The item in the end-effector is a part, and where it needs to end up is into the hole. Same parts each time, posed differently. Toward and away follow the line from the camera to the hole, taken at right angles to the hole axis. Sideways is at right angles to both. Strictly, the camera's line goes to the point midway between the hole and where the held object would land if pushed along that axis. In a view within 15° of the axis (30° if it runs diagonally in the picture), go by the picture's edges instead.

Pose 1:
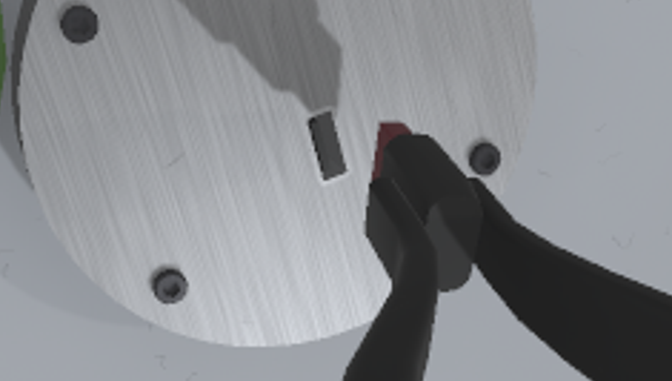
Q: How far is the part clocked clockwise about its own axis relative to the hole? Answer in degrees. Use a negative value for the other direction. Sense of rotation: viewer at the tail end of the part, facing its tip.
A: +22

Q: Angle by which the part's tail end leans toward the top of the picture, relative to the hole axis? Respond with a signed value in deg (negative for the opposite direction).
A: -3

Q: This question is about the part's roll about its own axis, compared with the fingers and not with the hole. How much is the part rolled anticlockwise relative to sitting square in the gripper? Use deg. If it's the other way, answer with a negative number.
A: -3

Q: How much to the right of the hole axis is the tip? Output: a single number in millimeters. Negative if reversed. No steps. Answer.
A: +6

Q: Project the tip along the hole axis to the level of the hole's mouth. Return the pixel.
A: (356, 132)

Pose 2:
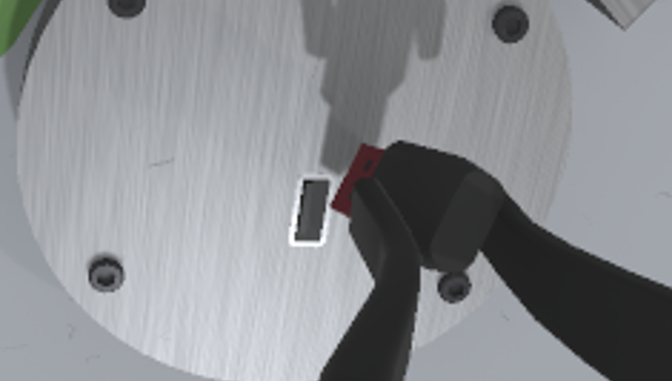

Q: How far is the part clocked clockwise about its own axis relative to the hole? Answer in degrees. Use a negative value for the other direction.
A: +28

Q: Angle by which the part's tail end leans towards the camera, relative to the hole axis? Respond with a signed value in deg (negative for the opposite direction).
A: +10

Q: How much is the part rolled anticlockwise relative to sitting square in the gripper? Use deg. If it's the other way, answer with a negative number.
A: -29

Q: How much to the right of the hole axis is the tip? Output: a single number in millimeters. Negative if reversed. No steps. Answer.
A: +9

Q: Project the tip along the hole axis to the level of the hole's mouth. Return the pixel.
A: (350, 170)

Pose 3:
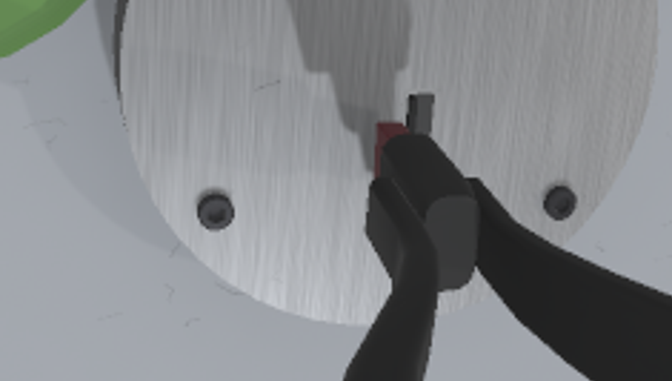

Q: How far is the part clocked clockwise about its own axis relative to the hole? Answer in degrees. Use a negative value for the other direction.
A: -2

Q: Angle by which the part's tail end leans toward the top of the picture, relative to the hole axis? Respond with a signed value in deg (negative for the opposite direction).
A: 0

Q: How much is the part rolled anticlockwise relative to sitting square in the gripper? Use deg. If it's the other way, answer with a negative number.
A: +2

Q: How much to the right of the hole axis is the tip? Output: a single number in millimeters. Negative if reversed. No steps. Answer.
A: -6

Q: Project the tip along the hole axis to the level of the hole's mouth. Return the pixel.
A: (382, 150)
